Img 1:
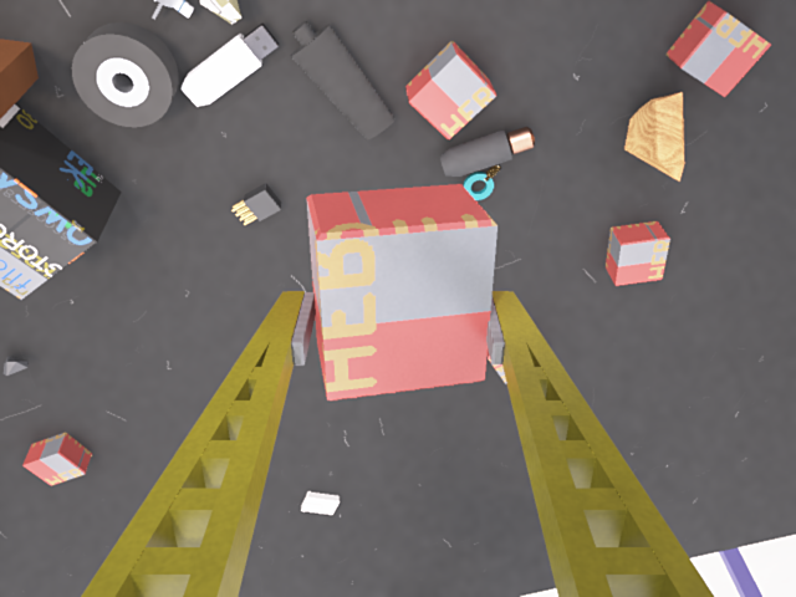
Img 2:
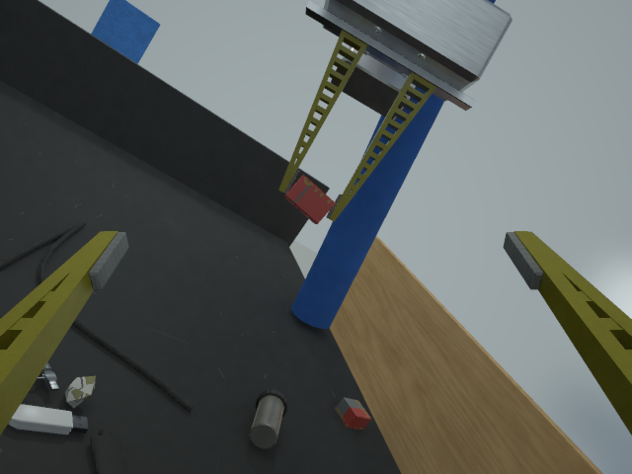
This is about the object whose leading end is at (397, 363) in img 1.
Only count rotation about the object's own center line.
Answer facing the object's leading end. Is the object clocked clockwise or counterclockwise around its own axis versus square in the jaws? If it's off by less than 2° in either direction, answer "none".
clockwise
